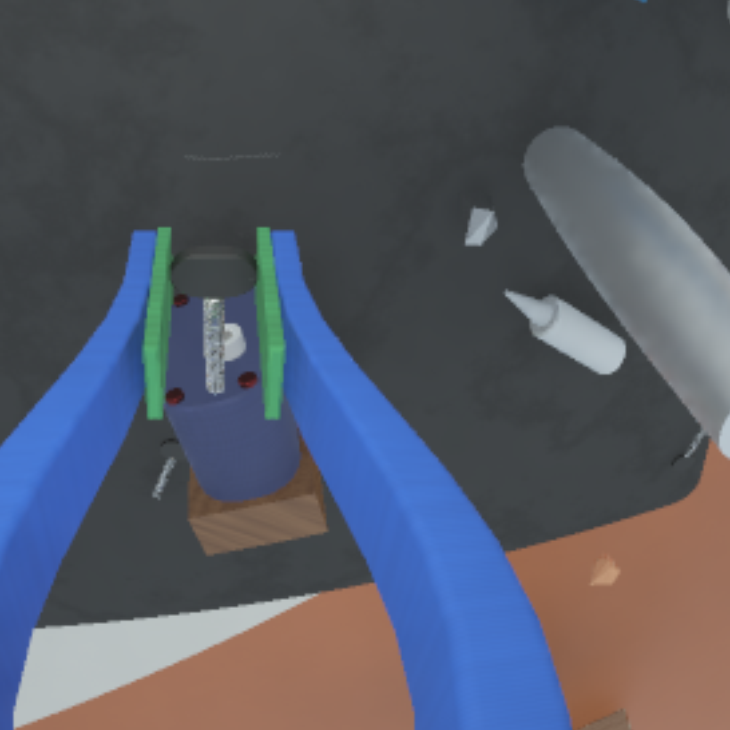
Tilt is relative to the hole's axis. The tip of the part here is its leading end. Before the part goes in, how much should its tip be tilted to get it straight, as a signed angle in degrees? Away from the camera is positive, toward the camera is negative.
-18.1°
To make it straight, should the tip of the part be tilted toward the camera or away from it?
The tip should be tilted 18.1° toward the camera.
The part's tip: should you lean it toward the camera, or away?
toward
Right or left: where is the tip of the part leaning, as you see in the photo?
left
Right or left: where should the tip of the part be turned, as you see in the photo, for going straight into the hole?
right
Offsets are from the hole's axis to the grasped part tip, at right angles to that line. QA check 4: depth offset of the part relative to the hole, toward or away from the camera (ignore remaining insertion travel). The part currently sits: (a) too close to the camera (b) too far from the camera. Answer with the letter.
a
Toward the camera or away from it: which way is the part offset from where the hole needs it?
Toward
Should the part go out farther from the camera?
Yes
